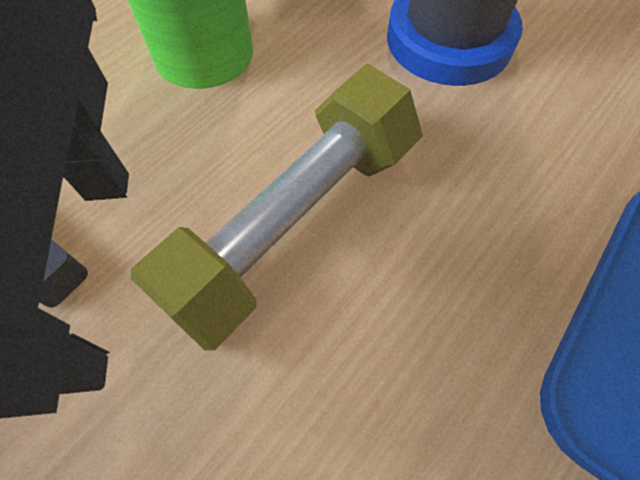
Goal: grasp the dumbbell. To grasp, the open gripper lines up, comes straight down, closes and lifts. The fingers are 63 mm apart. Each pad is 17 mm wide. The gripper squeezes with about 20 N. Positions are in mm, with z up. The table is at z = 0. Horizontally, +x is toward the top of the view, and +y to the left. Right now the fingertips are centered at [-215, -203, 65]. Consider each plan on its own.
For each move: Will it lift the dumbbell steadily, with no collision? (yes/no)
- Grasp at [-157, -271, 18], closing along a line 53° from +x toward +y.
yes
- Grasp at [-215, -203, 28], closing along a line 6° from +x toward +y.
no
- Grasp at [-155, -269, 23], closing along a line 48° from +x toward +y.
yes
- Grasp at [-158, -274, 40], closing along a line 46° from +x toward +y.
no
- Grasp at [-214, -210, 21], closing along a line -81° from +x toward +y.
no
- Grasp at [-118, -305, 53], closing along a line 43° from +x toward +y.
no
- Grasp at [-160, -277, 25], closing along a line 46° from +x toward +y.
yes
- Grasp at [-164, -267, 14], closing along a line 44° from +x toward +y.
yes
